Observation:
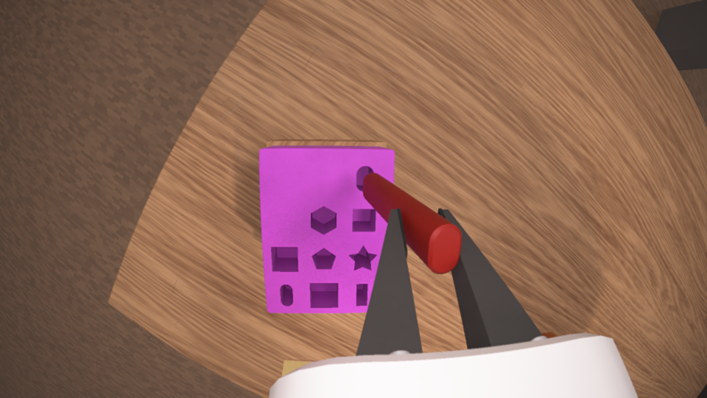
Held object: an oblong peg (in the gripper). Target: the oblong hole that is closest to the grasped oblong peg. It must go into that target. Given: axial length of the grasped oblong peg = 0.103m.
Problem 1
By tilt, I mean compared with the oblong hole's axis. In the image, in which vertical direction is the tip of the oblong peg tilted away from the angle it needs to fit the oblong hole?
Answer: Up
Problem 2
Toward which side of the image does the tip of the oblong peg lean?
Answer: Left
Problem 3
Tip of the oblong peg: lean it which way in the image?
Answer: Right
